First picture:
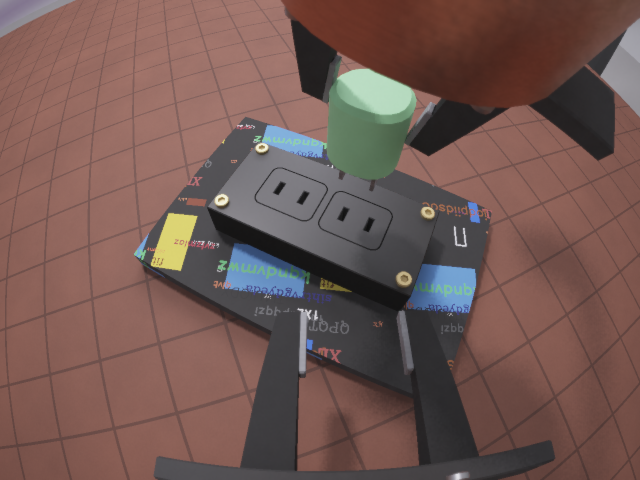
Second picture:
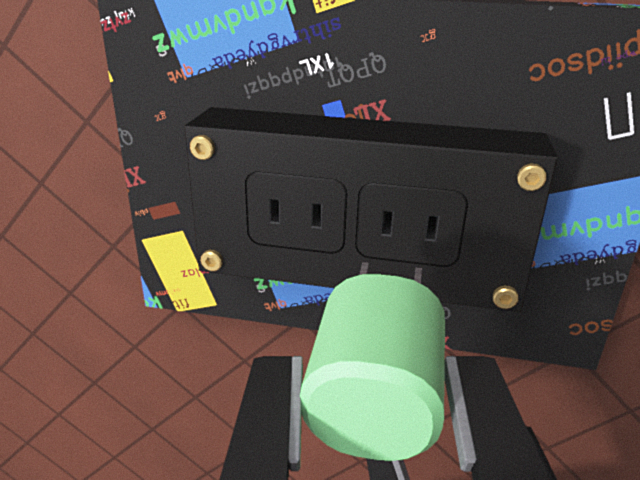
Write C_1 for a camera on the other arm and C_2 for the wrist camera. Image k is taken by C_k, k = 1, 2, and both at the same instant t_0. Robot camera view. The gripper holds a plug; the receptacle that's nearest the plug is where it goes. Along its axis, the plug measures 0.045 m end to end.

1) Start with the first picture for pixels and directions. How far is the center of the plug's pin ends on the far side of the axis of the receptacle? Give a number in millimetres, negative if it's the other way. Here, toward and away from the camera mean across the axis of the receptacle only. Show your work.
The first picture: tip at (358, 179), receptacle at (356, 219)
The second picture: tip at (391, 275), receptacle at (409, 225)
Let g be the gap along the axis, d the offset away from the first picture's camera, and s the offset to the right in the first picture
s ≈ -2.7 mm
In the first picture it looks 15.3 mm out along the axis: 0.55 g + 0.83 d + 0.01 s = 15.3
In the second picture it looks 12.4 mm out along the axis: 0.45 g - 0.87 d - 0.2 s = 12.4
Solving: g = 27.2 mm, d = 0.4 mm
=> +0.4
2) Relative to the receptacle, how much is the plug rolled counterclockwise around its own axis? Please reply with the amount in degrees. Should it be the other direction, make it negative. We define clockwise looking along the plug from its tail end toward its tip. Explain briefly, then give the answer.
Across its tip, its midline runs from (341, 173) to (375, 186)
Matched to the receptacle, that would run from (341, 173) to (374, 186)
So it's rolled about 1° counterclockwise
=> +1
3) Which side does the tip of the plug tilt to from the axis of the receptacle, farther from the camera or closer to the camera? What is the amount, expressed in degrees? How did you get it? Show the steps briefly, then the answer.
If it were straight, the plug would be seen about 40° from end-on
It's seen about 37° from end-on
Its tail end leans 40 - 37 = 3° closer to the camera, so its tip points farther from the camera
=> 3° farther
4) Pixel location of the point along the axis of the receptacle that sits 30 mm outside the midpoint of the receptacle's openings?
(365, 177)
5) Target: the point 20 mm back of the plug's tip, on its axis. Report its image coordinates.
(364, 146)
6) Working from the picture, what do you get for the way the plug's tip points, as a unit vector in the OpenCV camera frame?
[-0.02, 0.45, 0.89]
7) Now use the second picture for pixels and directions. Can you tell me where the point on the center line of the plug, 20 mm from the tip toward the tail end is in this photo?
(383, 328)
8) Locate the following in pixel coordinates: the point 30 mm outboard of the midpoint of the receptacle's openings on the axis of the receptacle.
(401, 282)
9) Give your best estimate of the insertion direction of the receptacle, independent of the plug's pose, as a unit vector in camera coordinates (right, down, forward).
[0.20, -0.47, 0.86]
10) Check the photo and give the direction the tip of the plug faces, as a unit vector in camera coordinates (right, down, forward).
[0.19, -0.51, 0.84]
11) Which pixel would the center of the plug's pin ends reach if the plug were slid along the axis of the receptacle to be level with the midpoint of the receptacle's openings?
(399, 225)
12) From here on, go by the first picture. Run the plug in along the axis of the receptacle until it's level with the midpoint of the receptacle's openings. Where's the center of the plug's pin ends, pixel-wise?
(350, 217)
